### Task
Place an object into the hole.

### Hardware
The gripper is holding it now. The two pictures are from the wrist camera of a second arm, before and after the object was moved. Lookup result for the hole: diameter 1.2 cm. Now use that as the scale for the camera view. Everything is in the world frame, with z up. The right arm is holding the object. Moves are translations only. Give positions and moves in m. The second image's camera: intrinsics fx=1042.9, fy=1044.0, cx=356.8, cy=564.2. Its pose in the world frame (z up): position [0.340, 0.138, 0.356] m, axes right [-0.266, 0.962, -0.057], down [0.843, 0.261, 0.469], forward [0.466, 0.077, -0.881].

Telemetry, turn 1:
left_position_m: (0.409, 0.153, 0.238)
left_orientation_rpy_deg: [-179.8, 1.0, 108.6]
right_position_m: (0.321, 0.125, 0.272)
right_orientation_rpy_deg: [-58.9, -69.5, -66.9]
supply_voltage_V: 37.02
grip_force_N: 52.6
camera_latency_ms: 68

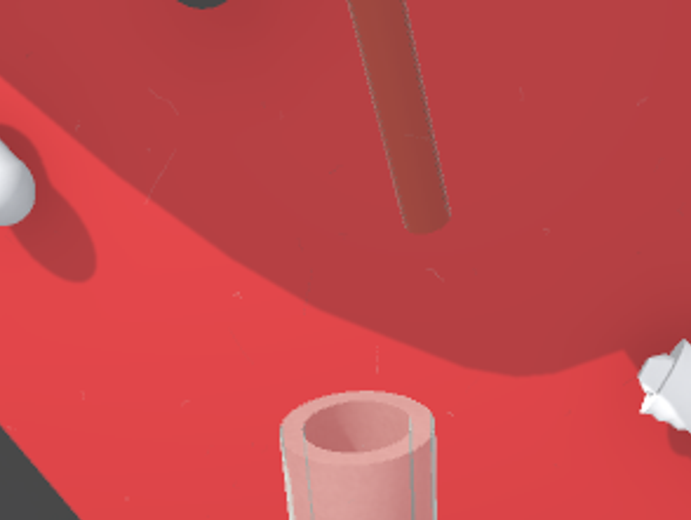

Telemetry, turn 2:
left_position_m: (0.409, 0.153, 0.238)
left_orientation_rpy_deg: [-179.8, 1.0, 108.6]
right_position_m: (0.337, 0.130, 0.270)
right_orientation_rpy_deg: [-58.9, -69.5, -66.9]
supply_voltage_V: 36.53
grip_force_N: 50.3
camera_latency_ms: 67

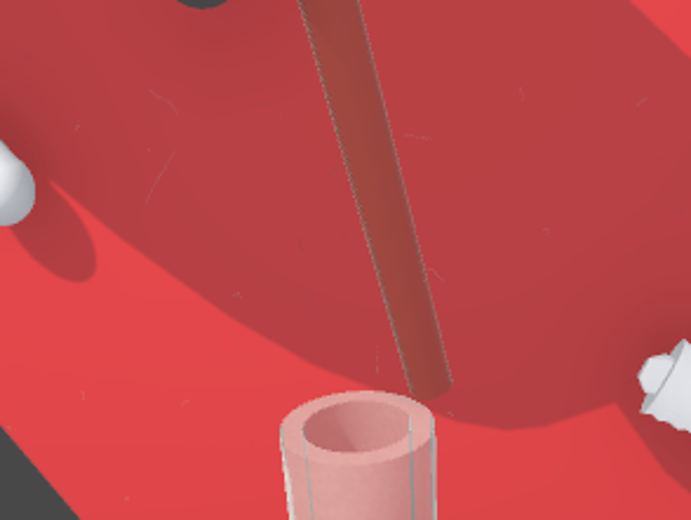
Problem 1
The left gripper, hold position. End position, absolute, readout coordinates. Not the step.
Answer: (0.409, 0.153, 0.238)

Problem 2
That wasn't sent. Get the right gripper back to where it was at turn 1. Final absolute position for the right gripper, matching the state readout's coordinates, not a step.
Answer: (0.321, 0.125, 0.272)
